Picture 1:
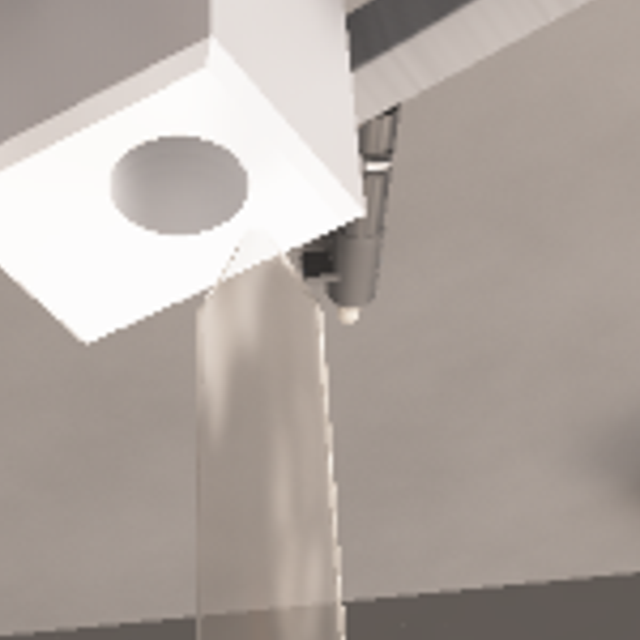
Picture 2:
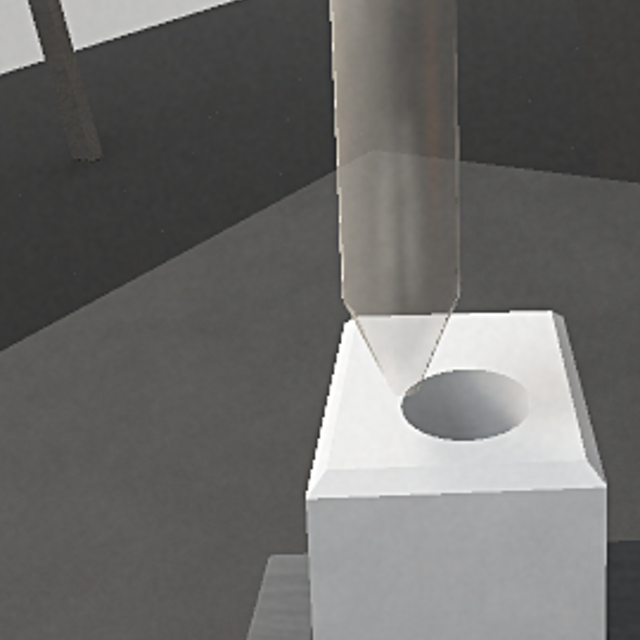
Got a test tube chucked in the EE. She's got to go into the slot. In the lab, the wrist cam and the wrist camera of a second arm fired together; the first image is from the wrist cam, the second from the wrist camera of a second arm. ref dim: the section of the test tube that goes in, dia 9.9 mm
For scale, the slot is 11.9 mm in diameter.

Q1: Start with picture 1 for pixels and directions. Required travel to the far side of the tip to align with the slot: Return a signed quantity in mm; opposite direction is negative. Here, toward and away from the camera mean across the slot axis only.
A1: -2.1
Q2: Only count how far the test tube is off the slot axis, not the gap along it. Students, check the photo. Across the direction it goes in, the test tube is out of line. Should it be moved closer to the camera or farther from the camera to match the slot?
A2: Closer
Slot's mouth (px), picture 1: (179, 186)
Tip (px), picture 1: (257, 238)
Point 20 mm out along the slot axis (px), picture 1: (176, 372)
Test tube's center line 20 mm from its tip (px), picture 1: (263, 432)
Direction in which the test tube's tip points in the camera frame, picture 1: [-0.06, -0.64, 0.77]
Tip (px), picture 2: (404, 388)
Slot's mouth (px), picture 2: (466, 402)
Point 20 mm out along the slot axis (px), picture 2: (463, 194)
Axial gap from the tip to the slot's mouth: 4.1 mm
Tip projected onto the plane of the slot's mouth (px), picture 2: (405, 431)
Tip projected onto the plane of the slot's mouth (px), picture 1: (255, 203)
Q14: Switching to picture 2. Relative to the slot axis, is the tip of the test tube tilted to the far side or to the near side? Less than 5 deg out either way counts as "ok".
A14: ok
